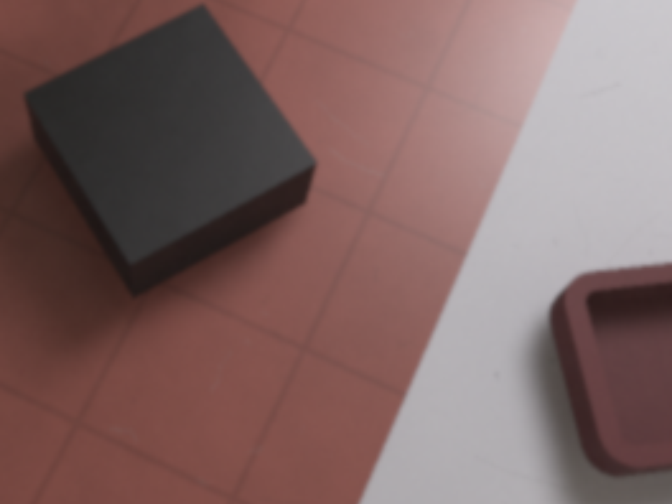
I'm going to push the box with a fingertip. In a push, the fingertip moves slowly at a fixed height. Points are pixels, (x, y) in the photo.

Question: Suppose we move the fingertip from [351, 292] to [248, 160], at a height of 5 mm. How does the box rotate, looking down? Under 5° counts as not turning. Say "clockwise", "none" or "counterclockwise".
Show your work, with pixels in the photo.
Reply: In the photo, it goes mostly up.
The center of mass is at [168, 149]. Projected to the push's height, it's at [168, 164].
The push's line passes right of the center of mass.
Pushing up, right of the center of mass, turns it counterclockwise.
Answer: counterclockwise
